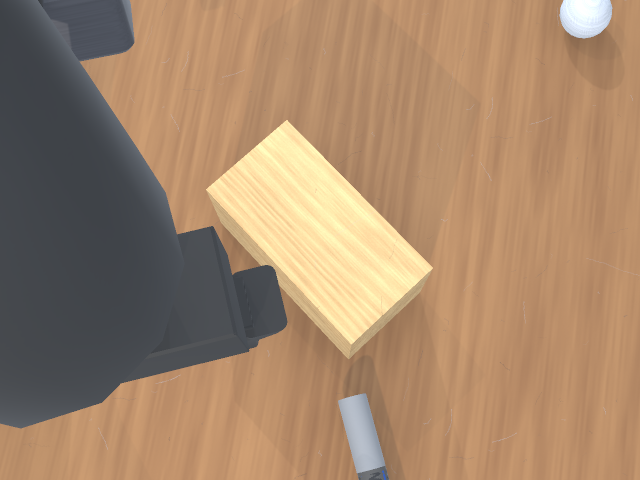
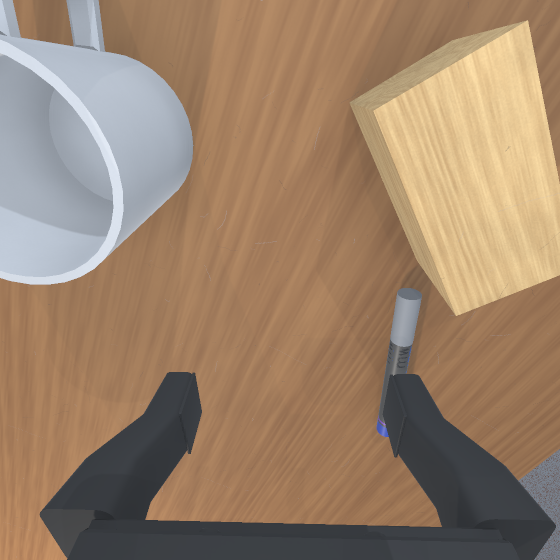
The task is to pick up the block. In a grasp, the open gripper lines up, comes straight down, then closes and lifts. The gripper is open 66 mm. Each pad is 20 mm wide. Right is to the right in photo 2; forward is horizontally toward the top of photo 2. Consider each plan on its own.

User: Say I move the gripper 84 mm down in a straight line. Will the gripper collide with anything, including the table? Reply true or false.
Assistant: false

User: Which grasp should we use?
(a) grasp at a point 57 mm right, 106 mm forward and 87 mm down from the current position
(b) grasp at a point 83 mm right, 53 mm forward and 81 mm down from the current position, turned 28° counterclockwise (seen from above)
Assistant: (b)

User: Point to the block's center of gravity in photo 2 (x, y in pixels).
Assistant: (454, 179)

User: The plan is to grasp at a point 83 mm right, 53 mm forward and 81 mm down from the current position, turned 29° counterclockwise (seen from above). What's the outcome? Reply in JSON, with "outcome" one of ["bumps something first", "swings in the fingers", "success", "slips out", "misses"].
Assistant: {"outcome": "success"}

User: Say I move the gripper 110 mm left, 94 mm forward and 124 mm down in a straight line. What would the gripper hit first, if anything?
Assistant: The mug

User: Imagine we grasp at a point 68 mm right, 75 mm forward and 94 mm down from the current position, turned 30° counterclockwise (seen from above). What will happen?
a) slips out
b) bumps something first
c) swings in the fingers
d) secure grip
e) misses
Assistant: d

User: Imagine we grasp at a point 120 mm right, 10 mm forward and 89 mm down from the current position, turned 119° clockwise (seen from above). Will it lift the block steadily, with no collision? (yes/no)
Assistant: no

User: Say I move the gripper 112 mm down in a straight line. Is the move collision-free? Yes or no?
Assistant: Yes

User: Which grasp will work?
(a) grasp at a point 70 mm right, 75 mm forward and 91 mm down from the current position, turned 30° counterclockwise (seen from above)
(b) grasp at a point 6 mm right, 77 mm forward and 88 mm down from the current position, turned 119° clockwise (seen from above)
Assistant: (a)

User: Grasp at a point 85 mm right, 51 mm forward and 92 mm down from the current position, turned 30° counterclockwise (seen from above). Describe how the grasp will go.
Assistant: It's held firmly, and lifts cleanly.

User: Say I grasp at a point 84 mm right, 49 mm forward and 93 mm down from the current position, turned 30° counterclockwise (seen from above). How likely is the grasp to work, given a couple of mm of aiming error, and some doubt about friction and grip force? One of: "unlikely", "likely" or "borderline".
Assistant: likely
